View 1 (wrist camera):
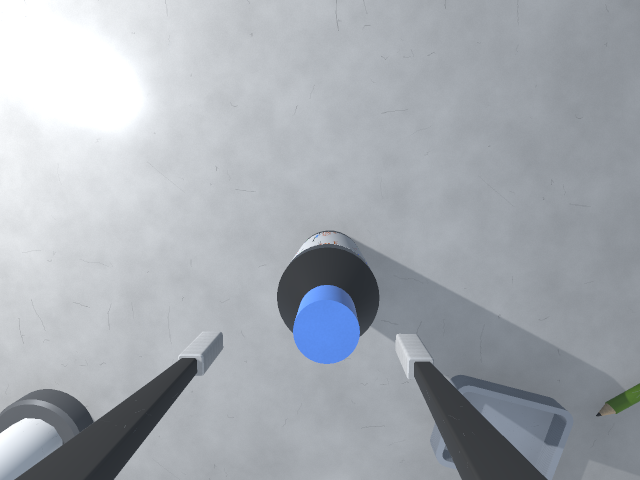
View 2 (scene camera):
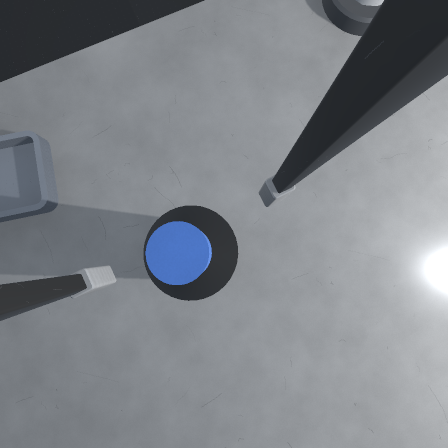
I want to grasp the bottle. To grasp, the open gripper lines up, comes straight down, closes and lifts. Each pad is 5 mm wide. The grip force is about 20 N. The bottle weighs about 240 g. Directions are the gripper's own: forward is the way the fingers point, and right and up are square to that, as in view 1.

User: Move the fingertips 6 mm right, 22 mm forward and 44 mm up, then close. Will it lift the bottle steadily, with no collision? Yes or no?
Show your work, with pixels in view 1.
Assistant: Open fingertips: (248, 233) and (402, 233)
Their height above the table: 137 mm
Way in: clear.
Between the pads: nothing. They close 23 mm to the side of it.
Answer: No

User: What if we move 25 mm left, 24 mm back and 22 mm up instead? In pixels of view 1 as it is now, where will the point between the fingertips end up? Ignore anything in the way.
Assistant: (230, 309)

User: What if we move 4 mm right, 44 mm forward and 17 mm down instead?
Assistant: (321, 336)
